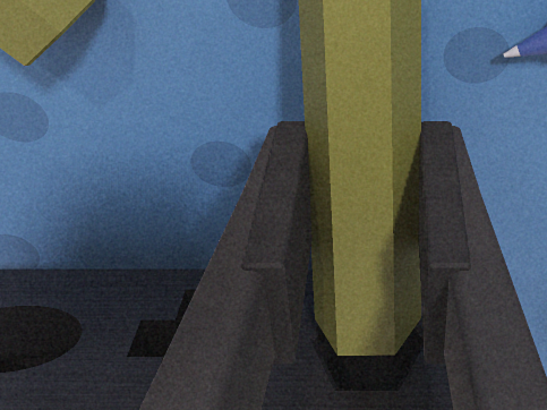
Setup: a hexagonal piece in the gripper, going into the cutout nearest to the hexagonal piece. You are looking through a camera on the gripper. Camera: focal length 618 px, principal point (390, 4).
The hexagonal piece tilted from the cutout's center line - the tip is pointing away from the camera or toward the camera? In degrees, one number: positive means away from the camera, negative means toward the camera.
-14
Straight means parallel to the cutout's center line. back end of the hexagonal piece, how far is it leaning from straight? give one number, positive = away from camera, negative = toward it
+14°
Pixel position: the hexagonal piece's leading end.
(368, 320)
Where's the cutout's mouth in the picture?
(368, 337)
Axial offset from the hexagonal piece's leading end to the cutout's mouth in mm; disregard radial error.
5.8 mm
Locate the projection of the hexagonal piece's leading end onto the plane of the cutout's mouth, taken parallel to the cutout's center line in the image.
(368, 337)
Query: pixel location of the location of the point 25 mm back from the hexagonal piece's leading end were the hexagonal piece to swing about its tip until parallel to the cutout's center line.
(365, 239)
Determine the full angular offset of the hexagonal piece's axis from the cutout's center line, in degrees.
14
